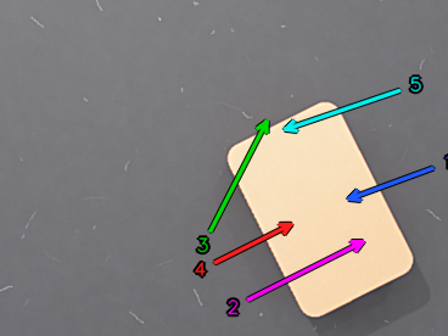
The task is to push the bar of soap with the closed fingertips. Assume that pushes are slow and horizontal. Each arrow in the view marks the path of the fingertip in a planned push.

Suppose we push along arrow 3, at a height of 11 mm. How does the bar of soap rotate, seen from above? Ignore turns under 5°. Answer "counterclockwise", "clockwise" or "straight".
clockwise
